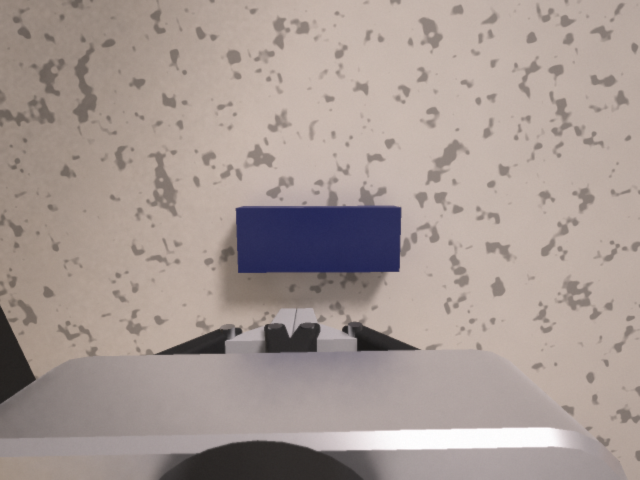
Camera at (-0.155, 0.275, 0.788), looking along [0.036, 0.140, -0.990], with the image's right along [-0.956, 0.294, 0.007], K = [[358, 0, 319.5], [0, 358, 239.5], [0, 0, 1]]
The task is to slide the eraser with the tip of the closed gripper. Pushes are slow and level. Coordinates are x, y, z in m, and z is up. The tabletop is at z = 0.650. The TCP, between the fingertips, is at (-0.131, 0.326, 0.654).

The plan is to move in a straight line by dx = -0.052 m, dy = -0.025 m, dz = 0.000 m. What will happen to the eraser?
It slides, and turns counterclockwise by about 30° (seen from above).

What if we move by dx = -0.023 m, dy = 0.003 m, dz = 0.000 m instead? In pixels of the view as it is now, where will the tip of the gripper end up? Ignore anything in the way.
(354, 320)
